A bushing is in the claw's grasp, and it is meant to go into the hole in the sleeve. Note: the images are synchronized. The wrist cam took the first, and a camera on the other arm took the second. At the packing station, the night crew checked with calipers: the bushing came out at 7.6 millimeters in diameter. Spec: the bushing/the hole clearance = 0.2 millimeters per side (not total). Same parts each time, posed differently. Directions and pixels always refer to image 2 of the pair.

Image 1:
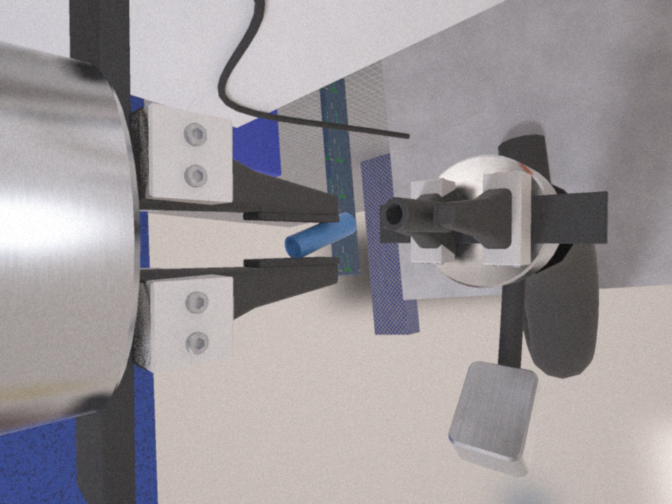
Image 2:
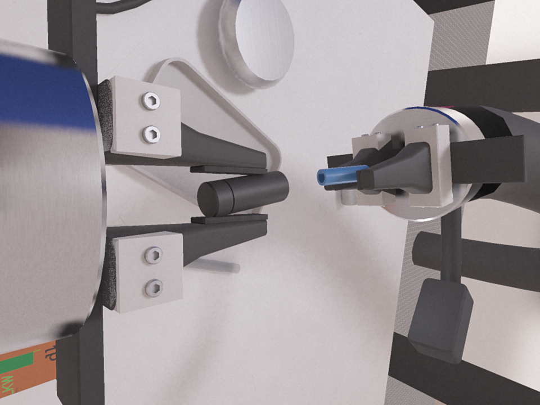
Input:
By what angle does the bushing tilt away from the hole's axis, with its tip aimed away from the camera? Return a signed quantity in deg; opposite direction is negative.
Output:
18
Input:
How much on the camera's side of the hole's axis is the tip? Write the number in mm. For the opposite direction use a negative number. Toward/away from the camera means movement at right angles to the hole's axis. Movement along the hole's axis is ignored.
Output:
4.1

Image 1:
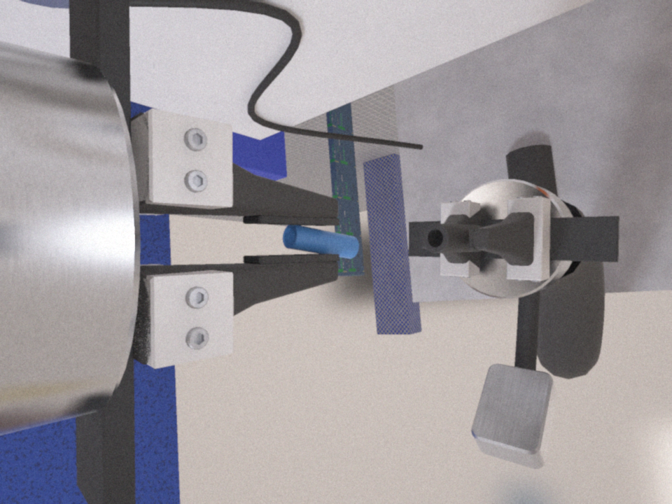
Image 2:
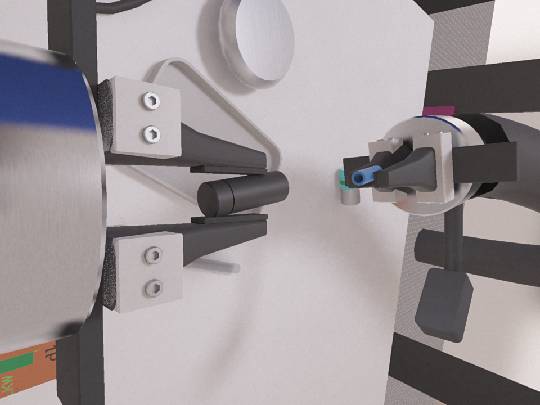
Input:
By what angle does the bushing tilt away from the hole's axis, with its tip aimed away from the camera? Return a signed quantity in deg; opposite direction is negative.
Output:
-8
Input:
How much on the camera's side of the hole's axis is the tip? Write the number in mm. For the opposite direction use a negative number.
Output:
2.7

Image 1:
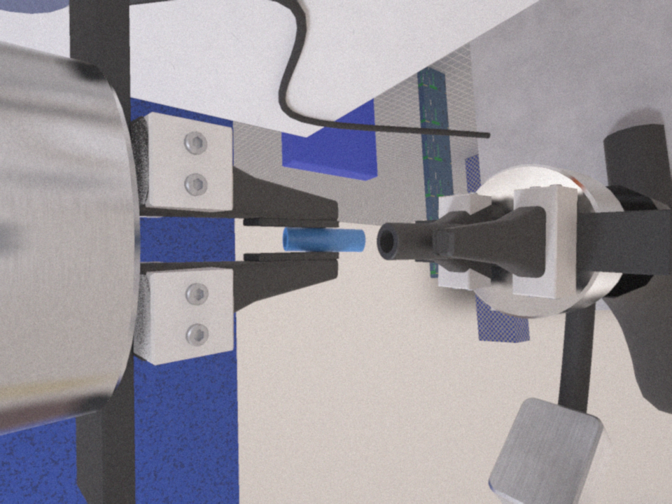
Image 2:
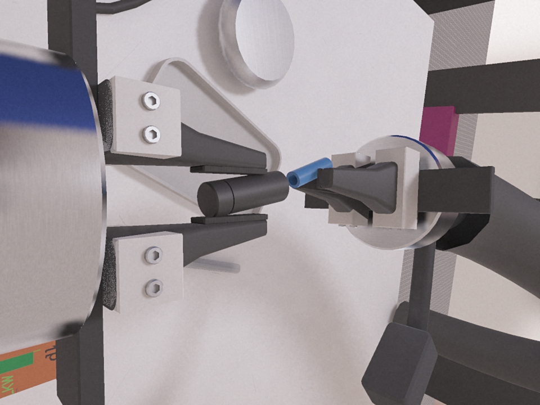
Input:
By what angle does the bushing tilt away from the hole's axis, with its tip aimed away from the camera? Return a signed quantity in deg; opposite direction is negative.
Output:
0
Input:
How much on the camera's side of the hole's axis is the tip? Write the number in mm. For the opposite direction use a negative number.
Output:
-0.1

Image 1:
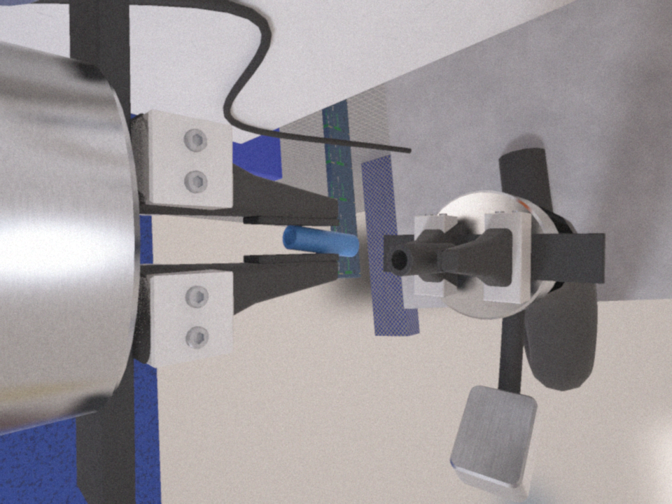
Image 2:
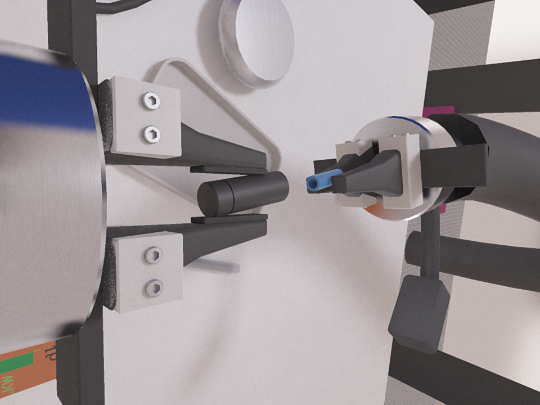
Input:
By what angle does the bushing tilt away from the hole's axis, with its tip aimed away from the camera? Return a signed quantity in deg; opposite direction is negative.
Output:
-6
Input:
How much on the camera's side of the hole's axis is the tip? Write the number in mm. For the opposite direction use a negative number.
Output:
-6.2

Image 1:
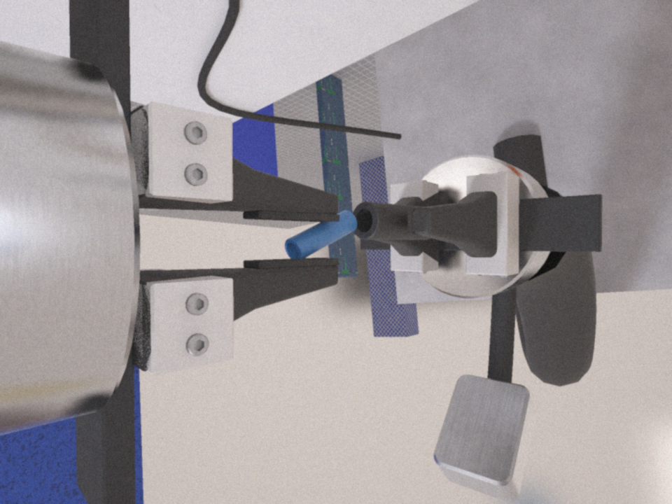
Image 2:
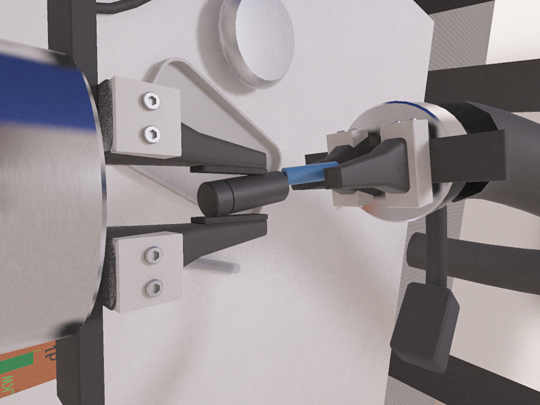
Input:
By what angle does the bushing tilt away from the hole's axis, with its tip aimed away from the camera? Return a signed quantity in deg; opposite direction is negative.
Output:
22
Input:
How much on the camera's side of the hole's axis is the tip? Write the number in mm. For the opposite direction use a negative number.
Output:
0.4
